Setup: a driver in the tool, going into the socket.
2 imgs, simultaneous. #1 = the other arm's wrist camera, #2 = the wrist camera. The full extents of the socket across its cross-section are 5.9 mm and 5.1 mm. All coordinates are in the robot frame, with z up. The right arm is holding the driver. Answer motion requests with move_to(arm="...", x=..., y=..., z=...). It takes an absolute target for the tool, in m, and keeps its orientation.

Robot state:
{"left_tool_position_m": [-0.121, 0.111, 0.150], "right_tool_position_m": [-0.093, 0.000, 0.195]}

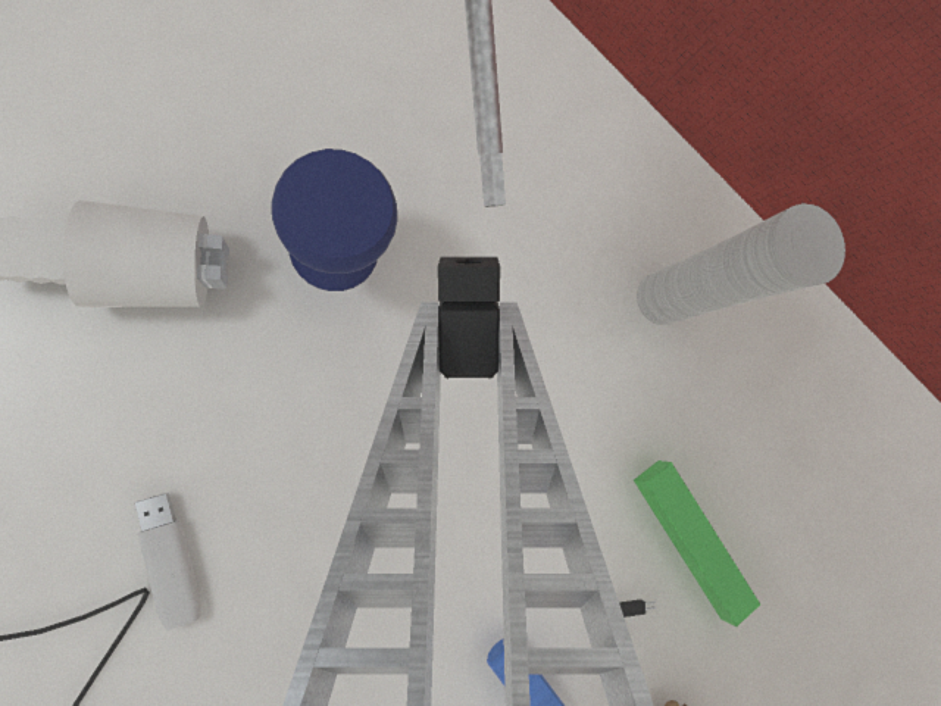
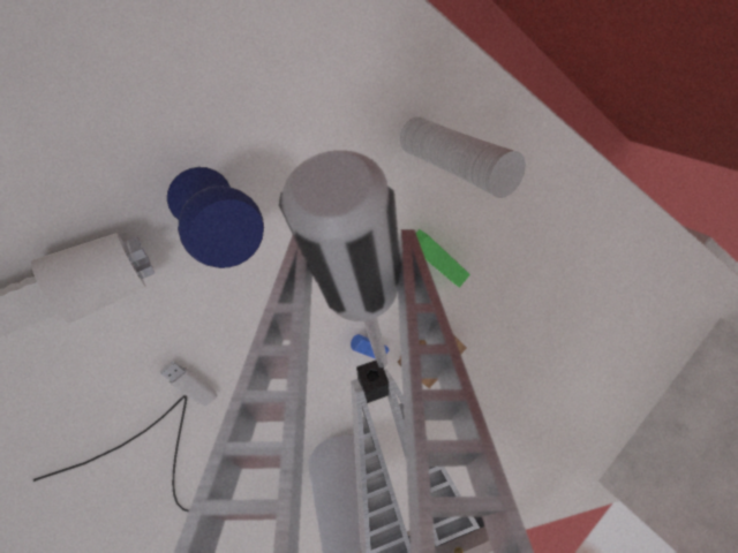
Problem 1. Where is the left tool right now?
[-0.121, 0.111, 0.150]

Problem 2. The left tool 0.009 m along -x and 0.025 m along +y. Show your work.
Now at [-0.121, 0.111, 0.150]
Move by [-0.009, 0.025, 0.000]
x: -0.121 - 0.009 = -0.130
y: 0.111 + 0.025 = 0.136
z: 0.150 + 0.000 = 0.150
=> move_to(arm="left", x=-0.130, y=0.136, z=0.150)
